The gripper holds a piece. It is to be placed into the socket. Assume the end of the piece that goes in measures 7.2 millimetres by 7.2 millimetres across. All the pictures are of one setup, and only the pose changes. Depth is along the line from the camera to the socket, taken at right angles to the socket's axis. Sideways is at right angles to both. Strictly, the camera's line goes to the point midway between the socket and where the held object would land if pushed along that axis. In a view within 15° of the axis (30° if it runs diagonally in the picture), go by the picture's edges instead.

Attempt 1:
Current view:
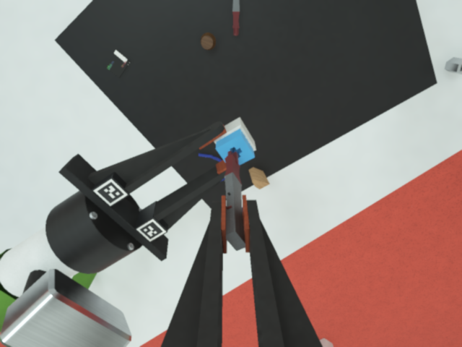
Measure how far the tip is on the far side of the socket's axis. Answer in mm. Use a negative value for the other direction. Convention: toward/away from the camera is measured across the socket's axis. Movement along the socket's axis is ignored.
1.1

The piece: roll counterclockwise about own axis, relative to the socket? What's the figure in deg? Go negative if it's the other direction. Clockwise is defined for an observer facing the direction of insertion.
-1

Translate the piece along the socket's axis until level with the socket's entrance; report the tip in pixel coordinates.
(232, 154)

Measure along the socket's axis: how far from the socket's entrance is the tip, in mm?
0.4 mm

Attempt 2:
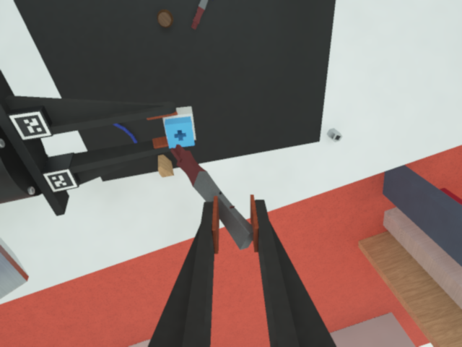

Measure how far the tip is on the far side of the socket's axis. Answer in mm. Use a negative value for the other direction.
-6.7

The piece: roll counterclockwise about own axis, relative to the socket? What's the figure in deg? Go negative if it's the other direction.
-25

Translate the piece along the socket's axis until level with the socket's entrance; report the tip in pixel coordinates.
(175, 126)

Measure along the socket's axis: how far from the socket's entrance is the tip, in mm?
30.8 mm

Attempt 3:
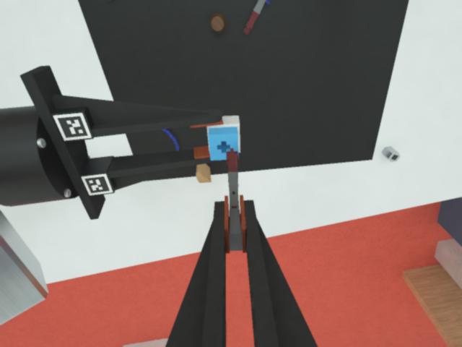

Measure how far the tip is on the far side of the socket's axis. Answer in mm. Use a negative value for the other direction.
3.2

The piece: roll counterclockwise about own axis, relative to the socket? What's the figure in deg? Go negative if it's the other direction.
0

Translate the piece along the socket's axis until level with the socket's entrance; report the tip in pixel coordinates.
(232, 151)

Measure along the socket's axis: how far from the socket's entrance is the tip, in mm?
1.4 mm

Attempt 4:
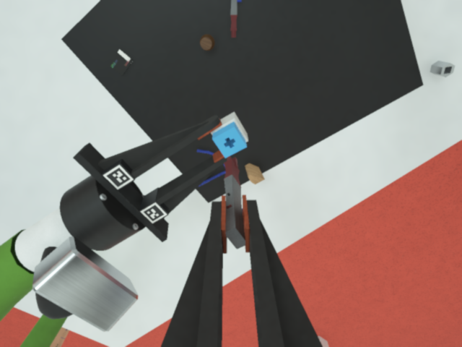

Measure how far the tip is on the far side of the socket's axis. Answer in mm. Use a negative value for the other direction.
1.2

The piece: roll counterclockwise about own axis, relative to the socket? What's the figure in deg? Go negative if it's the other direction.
1

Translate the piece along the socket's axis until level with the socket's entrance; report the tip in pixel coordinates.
(230, 144)

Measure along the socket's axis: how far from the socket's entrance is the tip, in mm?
23.3 mm

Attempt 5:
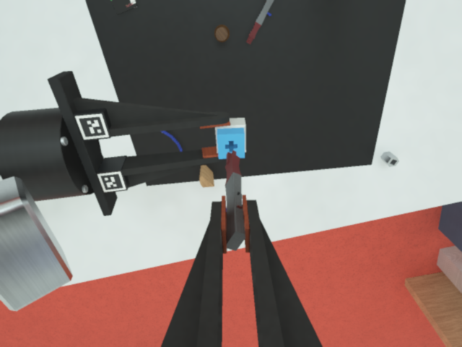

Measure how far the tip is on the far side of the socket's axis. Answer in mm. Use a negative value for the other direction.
0.3

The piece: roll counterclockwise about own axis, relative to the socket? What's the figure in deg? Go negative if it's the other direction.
-28

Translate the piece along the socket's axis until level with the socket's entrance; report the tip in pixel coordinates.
(231, 147)

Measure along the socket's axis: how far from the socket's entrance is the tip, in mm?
11.5 mm

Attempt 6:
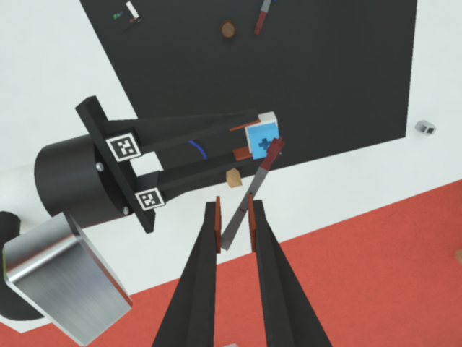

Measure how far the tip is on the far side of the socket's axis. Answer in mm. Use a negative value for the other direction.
-4.5

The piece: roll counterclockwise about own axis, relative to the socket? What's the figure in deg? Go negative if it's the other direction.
-28

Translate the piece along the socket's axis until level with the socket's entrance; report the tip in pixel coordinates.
(275, 133)

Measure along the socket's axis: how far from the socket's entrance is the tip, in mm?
10.8 mm

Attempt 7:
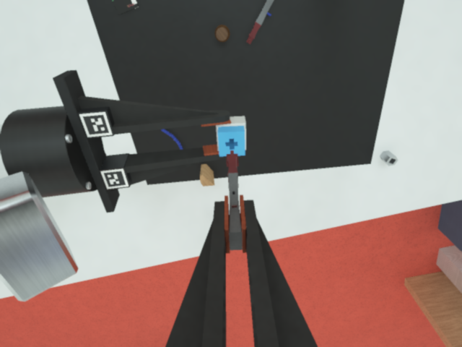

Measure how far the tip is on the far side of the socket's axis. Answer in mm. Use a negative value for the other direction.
0.0

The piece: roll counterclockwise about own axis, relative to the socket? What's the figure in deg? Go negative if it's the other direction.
0

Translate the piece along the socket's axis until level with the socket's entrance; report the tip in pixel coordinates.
(231, 144)

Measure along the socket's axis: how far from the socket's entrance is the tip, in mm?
15.6 mm

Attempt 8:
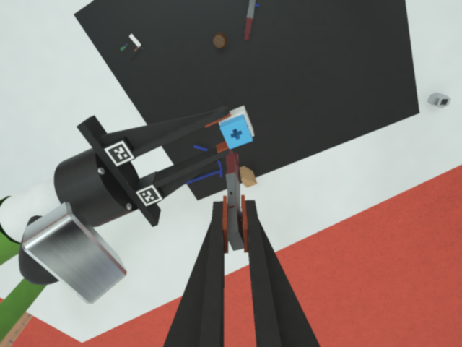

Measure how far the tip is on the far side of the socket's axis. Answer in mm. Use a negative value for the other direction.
2.7

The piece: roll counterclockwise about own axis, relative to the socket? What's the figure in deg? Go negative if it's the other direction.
-5

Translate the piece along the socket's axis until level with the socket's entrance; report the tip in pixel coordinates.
(232, 137)

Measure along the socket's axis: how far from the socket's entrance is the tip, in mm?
27.5 mm
